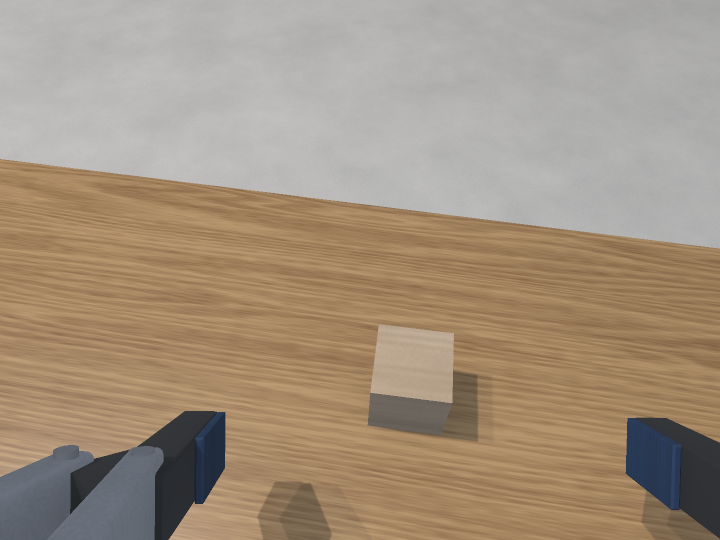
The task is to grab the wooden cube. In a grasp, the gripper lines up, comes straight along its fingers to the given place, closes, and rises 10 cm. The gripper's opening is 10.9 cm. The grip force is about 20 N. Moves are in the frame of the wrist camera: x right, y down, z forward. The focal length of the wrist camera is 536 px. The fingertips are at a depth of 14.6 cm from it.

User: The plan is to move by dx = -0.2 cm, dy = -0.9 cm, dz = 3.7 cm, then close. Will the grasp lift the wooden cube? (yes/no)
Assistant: yes

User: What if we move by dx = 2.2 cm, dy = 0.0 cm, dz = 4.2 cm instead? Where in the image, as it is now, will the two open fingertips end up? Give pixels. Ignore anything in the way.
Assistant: (319, 402) and (629, 406)

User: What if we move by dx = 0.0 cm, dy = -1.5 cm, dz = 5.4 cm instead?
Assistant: (262, 354) and (553, 359)
